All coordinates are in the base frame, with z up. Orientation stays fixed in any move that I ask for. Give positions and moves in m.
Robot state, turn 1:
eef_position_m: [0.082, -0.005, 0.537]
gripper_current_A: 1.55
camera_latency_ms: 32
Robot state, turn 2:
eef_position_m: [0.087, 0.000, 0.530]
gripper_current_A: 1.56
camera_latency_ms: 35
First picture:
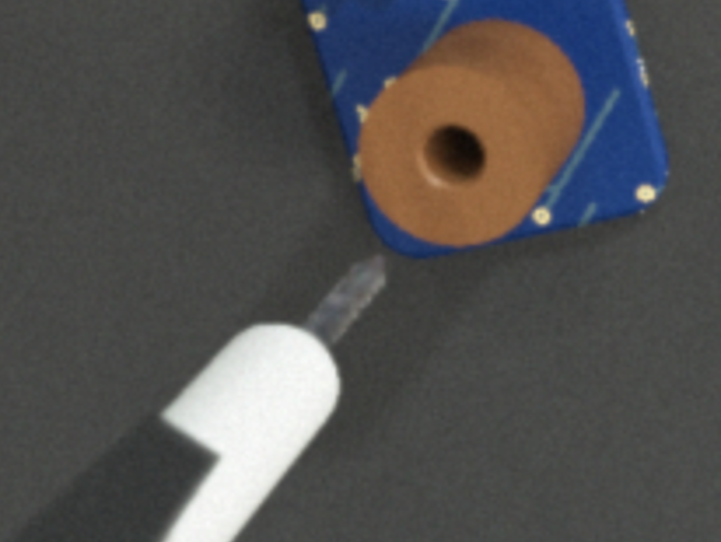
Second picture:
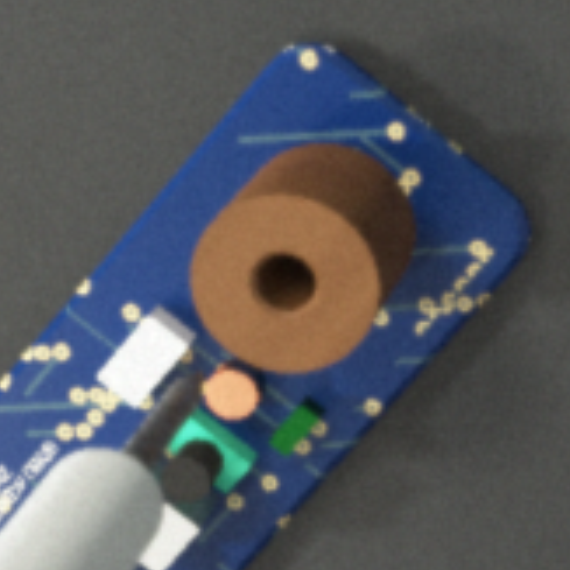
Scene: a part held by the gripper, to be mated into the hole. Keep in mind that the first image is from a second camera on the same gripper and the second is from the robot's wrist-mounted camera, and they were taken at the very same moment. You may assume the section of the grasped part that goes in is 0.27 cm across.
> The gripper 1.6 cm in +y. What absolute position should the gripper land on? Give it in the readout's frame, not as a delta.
[0.087, 0.016, 0.530]

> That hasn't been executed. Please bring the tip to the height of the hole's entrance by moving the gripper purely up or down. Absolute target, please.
[0.087, 0.000, 0.506]

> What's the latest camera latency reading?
35 ms
